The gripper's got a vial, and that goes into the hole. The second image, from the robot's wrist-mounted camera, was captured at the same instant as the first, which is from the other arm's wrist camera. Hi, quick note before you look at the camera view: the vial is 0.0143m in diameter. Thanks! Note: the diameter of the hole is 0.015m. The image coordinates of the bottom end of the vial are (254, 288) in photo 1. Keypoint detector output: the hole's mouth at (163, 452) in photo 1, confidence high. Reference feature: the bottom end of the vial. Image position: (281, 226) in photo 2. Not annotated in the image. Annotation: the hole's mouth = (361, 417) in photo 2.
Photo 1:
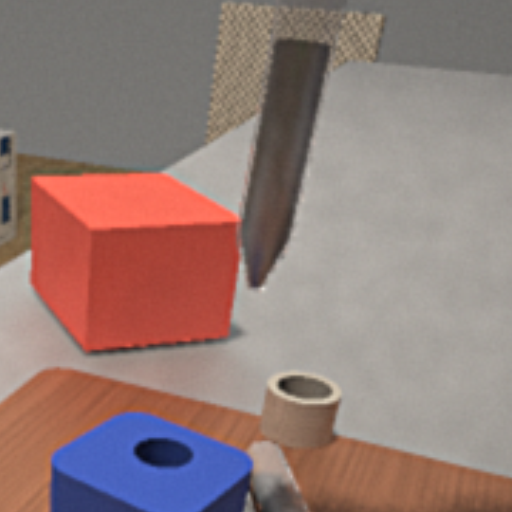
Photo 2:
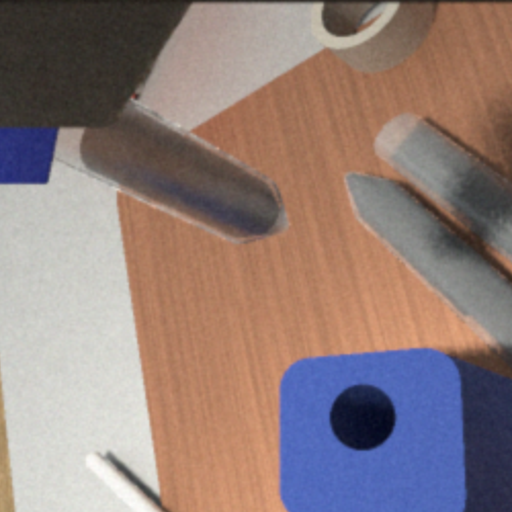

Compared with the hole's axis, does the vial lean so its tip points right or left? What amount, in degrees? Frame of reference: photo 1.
Left, 2°

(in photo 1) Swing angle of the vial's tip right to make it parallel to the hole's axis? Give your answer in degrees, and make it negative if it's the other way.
+2

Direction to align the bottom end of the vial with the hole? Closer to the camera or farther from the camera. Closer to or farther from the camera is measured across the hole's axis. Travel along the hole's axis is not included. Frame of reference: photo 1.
Closer

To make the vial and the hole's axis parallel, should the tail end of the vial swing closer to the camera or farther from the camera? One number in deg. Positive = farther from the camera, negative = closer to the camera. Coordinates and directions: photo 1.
+1

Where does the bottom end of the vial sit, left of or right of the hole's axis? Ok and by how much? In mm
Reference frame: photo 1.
Right, 16.6 mm

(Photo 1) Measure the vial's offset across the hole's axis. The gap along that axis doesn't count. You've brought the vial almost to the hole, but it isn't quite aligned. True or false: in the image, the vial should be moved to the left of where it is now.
True
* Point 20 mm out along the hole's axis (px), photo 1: (171, 379)
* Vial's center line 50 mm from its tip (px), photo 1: (297, 69)
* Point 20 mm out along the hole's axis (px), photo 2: (315, 406)
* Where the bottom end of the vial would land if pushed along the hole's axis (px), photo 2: (358, 263)
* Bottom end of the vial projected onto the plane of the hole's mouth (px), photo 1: (234, 404)

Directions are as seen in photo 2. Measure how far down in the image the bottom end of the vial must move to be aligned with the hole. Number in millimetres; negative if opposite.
+32.6
